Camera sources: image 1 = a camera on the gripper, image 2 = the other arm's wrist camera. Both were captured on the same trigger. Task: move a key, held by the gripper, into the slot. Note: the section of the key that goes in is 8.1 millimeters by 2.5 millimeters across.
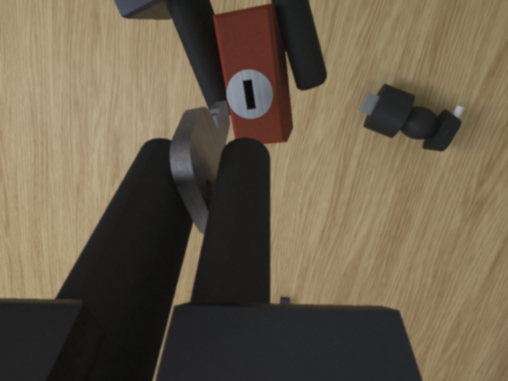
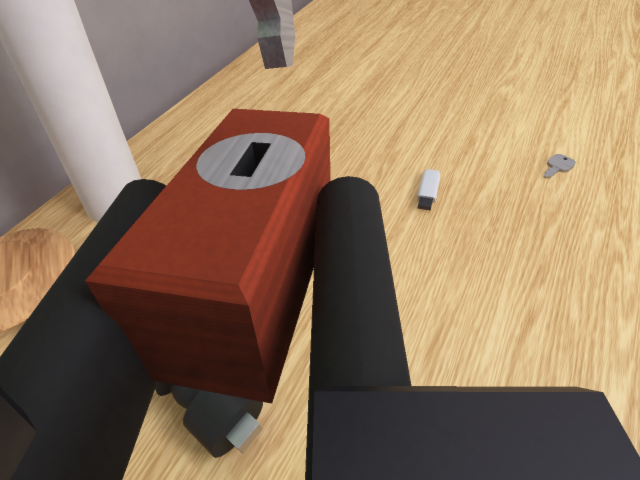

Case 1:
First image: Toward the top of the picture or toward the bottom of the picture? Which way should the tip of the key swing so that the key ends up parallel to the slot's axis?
down
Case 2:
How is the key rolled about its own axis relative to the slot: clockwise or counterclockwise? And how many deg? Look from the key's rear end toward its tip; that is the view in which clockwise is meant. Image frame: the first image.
2° counterclockwise
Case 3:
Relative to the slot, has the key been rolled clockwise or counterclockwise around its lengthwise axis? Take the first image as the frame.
counterclockwise
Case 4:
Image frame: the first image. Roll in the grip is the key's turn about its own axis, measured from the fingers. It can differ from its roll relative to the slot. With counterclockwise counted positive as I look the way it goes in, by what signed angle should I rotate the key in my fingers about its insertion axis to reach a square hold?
-11°
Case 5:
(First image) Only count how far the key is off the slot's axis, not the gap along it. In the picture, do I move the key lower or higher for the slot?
Move it higher in the picture.
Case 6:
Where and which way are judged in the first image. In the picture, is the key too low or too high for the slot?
It's too low in the picture.
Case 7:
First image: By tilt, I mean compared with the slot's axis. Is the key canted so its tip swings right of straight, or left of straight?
Left
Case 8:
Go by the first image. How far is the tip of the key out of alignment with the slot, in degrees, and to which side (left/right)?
10 degrees, left
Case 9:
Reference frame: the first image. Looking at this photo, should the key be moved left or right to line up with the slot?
It should be moved right.
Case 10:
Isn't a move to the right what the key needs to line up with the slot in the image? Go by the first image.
Yes
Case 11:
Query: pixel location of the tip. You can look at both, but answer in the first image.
[222, 105]
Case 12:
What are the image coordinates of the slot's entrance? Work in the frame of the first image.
[249, 94]
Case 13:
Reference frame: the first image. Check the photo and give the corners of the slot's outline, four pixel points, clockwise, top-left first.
[242, 80], [251, 79], [256, 108], [247, 109]
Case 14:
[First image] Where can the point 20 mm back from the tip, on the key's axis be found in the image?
[212, 145]
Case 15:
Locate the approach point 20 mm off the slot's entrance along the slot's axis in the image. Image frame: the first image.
[230, 107]
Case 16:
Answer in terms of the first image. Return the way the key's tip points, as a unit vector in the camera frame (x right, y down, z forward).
[0.04, -0.64, 0.76]
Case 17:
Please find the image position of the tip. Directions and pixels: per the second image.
[279, 67]
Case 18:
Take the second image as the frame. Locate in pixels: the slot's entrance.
[251, 158]
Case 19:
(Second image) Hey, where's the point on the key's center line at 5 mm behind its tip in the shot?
[272, 16]
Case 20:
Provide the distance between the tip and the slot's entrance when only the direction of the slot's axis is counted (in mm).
11.6
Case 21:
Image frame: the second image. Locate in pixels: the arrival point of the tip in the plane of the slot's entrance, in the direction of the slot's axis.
[288, 159]
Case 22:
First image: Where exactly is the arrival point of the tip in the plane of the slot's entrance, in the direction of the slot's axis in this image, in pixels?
[234, 98]
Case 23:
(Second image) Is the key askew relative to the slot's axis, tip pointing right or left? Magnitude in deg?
1° right
